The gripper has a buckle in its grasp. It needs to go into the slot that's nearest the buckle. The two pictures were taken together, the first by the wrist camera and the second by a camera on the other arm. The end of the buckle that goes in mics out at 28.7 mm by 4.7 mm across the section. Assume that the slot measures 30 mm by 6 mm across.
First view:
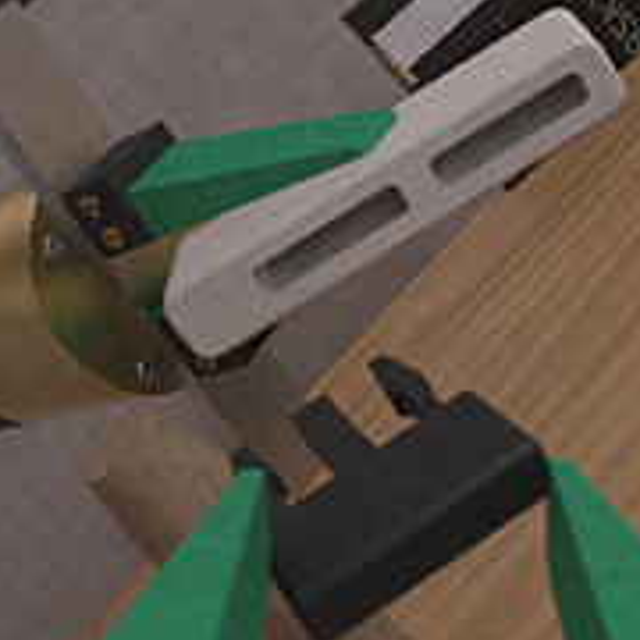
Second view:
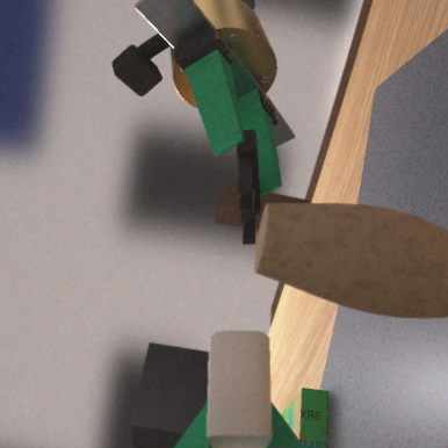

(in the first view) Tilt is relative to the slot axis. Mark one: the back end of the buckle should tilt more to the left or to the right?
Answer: left
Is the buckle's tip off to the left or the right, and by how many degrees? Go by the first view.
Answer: The left, 17°
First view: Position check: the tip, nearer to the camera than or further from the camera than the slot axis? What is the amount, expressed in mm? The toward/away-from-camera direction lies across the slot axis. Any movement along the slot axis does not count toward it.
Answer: 5.0 mm further
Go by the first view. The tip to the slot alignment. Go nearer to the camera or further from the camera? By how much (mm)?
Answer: 5.0 mm nearer
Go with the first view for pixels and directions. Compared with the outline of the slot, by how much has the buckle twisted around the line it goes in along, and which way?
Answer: Clockwise, 5°.
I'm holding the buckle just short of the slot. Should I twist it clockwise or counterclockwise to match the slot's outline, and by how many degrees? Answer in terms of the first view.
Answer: Counterclockwise, 5 degrees.
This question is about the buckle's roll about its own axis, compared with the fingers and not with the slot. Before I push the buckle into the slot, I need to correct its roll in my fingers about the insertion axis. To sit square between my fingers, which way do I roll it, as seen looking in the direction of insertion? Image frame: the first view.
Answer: Clockwise
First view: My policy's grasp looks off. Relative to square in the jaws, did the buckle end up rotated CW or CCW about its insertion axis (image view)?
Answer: CCW
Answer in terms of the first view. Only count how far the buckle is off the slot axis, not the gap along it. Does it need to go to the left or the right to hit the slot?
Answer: right
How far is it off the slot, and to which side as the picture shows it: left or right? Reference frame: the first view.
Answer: 2.4 mm to the left
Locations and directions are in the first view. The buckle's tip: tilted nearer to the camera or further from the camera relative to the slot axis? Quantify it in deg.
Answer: 9° further
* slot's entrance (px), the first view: x=330, y=240
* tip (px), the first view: x=314, y=417
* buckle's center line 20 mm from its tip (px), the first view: x=360, y=468
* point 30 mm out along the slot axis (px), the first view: x=331, y=309
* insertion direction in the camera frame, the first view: [-0.04, -0.35, 0.94]
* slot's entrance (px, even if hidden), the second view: x=238, y=367
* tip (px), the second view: x=246, y=216
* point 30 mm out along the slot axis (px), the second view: x=238, y=284
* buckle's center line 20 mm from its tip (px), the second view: x=248, y=189
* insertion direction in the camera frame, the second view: [0.00, 0.92, -0.39]
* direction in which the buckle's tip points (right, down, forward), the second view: [-0.05, 0.74, -0.67]
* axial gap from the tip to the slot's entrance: 55.5 mm
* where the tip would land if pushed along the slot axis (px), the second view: x=247, y=363
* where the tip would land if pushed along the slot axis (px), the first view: x=316, y=266
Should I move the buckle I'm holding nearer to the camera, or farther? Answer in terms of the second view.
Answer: I should move it farther.
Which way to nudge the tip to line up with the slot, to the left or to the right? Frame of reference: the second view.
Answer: left
